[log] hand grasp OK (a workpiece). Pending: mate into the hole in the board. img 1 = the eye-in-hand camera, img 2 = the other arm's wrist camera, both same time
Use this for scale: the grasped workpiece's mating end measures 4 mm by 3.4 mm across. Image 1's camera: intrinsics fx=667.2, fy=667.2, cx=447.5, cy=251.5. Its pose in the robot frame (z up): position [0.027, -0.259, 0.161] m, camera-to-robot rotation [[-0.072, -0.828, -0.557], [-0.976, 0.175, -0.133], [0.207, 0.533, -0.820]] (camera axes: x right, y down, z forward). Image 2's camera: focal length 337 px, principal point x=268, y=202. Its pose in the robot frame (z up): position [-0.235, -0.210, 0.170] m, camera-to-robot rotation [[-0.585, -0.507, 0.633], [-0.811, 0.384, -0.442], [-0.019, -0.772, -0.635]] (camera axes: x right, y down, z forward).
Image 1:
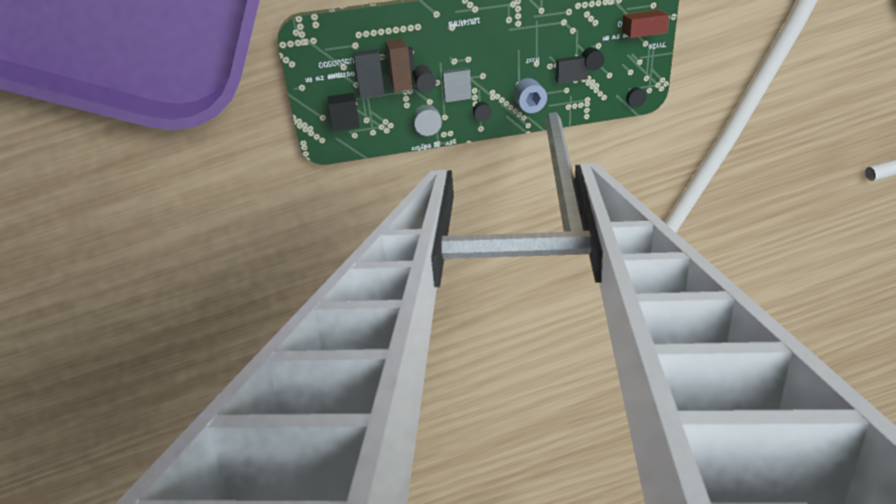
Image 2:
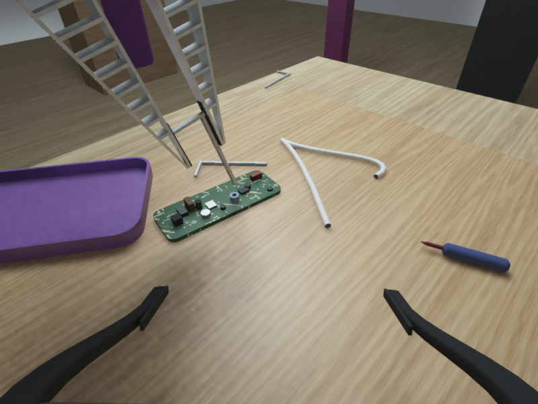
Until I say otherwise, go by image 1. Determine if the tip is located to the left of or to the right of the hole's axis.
Right
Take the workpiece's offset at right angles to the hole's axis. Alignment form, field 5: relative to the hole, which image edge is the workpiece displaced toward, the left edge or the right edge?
Right edge
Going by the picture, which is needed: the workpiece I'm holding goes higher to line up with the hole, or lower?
higher
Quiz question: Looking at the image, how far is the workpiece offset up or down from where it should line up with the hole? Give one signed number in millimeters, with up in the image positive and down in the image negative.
-1.2 mm
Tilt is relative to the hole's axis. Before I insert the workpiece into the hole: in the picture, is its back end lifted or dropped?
Lifted
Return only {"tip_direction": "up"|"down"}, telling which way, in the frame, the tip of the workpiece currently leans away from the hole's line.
{"tip_direction": "down"}
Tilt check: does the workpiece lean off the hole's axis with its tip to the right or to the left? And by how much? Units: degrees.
Right, 16.1°
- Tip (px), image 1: x=552, y=119
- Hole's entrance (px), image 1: x=533, y=99
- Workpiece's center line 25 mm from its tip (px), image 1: x=559, y=155
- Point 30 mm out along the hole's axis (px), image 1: x=574, y=144
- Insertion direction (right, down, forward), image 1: [-0.21, -0.53, 0.82]
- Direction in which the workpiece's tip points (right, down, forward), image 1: [0.07, -0.49, 0.87]
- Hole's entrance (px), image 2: x=234, y=194
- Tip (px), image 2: x=235, y=184
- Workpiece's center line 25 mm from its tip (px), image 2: x=223, y=160
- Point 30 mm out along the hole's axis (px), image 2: x=230, y=164
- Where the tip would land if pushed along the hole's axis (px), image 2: x=236, y=195
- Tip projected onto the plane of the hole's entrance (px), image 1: x=538, y=103
